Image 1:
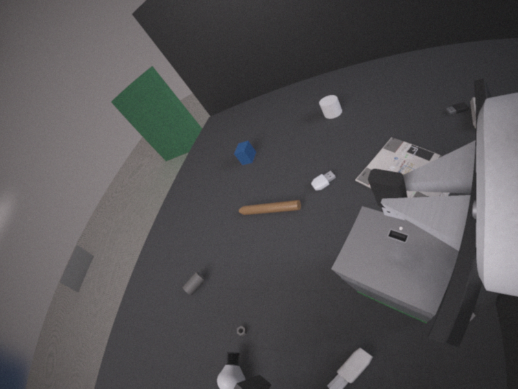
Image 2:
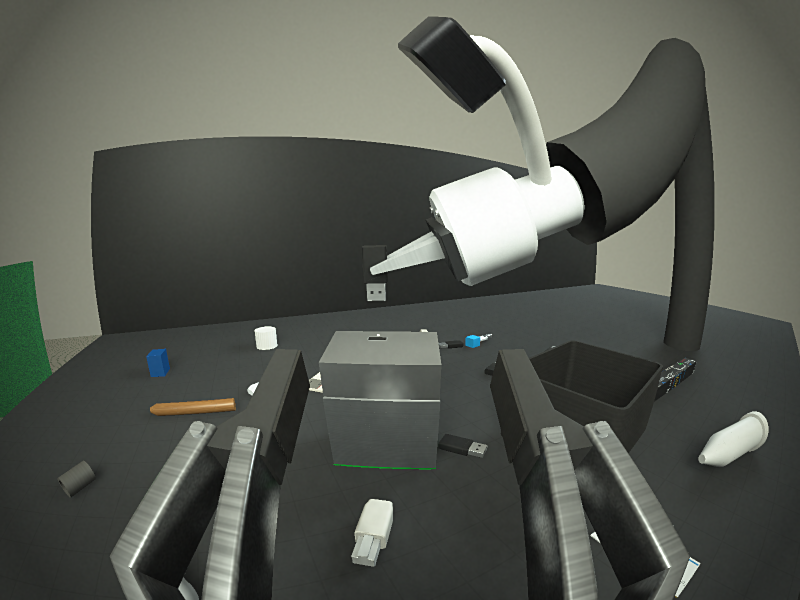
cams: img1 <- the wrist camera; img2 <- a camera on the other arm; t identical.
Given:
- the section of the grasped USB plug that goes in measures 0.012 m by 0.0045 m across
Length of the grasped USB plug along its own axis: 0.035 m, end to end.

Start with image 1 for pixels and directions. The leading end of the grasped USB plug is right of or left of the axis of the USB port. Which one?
right

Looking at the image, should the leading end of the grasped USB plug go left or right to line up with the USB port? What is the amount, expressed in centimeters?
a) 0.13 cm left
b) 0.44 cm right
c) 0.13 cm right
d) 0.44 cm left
a

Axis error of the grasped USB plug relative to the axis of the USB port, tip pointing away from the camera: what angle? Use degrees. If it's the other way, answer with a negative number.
0.6

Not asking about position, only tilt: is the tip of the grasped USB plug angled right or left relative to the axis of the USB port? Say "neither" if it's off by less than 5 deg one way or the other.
neither

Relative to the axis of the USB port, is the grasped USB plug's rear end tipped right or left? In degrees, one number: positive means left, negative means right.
1.4

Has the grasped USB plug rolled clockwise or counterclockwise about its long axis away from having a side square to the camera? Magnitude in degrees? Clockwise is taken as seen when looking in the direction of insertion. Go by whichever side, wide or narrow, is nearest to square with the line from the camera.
clockwise, 32.2 deg

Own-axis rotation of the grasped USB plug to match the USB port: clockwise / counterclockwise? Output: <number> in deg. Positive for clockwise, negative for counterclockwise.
2.1
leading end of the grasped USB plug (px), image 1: [395, 213]
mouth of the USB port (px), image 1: [398, 235]
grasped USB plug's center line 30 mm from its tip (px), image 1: [387, 184]
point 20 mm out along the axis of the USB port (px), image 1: [395, 222]
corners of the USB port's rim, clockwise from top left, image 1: [390, 229], [408, 235], [405, 242], [387, 236]
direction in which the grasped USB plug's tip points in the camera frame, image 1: [0.57, 0.49, 0.66]
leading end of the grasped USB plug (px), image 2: [376, 299]
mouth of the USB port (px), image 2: [377, 338]
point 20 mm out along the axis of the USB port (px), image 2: [376, 311]
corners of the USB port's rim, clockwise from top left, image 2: [369, 337], [386, 337], [386, 340], [368, 339]
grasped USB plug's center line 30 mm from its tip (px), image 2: [374, 254]
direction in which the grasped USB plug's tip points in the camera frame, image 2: [0.03, 0.94, 0.33]
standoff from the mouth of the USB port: 2.72 cm
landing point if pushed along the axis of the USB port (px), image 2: [378, 337]
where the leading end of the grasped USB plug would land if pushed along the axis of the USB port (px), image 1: [399, 233]
